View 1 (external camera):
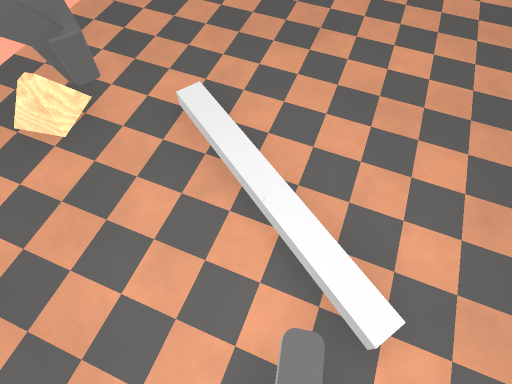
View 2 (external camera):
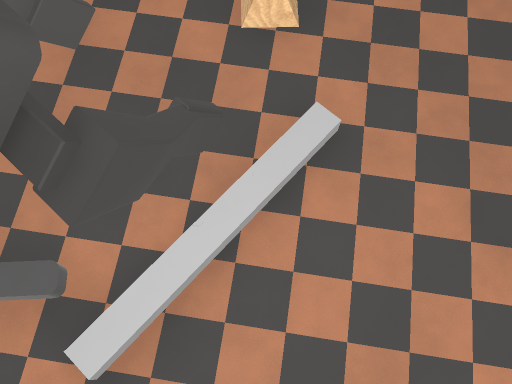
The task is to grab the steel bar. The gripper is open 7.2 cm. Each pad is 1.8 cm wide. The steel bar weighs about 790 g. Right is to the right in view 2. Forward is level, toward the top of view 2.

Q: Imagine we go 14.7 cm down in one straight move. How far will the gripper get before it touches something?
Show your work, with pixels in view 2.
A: Path of the gripper's tip: [140, 74] to [186, 193]
Height above the table: 15.7 cm to 1.1 cm
After 13.6 cm, a finger hits the steel bar at [214, 232].
Answer: About 13.6 cm
